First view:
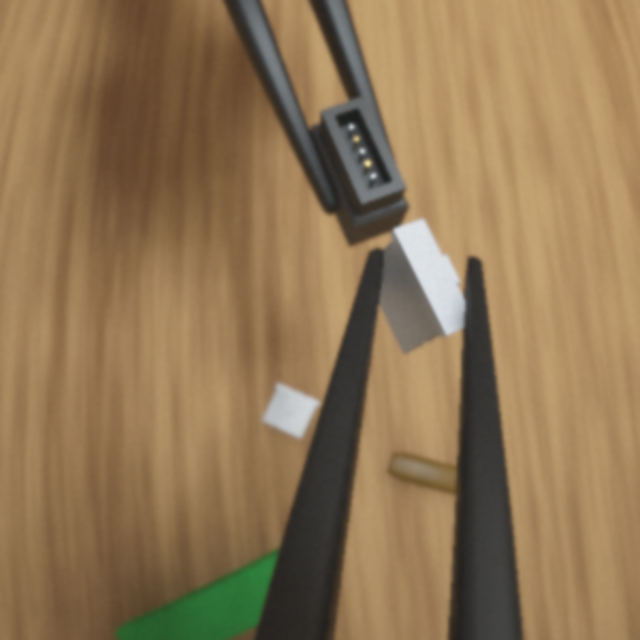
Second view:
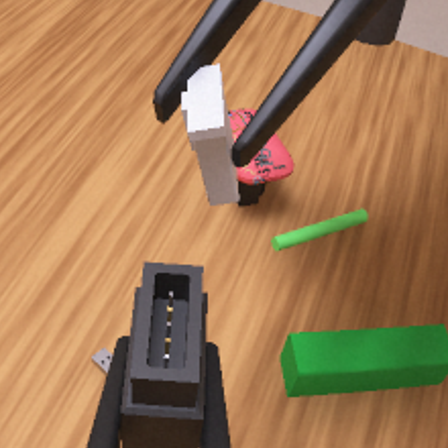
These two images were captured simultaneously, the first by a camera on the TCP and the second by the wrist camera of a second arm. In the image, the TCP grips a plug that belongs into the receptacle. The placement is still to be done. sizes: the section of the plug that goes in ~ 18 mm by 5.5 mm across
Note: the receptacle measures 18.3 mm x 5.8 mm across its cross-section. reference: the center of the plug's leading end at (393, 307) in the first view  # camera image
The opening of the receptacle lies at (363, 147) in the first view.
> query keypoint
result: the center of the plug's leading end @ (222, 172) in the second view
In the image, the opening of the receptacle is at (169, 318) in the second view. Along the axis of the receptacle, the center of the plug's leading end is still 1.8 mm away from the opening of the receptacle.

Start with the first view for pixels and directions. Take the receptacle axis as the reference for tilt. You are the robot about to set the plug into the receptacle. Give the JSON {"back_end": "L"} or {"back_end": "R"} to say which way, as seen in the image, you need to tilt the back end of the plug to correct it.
{"back_end": "L"}
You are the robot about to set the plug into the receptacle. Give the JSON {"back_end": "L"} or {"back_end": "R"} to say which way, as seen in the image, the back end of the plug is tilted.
{"back_end": "R"}
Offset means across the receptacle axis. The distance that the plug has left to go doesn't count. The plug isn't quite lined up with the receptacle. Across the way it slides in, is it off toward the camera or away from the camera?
toward
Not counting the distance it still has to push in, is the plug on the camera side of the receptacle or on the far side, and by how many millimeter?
On the camera side, 30 mm.
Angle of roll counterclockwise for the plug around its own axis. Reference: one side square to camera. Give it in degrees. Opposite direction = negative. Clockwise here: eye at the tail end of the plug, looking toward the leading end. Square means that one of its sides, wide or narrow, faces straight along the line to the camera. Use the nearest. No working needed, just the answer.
-13.5
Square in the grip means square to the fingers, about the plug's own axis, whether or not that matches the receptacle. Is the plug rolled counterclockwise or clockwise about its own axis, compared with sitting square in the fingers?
Counterclockwise
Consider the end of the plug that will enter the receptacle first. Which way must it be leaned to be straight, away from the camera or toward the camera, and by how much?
Away from the camera, 9.6°
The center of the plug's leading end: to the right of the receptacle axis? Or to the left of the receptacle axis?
Right
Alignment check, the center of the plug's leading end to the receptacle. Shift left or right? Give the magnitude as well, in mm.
16 mm left
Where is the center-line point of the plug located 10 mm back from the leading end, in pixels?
(415, 290)
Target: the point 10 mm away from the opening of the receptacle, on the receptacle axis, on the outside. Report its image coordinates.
(368, 125)
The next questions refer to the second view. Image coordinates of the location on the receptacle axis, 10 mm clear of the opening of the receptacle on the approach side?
(172, 278)
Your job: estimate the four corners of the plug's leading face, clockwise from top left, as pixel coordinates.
(207, 145), (234, 141), (239, 203), (209, 207)
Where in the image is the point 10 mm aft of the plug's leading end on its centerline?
(213, 131)
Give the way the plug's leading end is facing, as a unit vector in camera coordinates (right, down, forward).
[0.24, 0.69, 0.68]
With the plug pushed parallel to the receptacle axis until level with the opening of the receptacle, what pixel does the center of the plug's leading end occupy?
(221, 179)
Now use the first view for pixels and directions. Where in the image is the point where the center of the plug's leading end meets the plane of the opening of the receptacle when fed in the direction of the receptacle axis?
(392, 309)
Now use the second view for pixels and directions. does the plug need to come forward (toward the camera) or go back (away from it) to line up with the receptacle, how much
forward, 33 mm
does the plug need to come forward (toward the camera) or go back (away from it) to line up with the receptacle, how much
forward, 33 mm
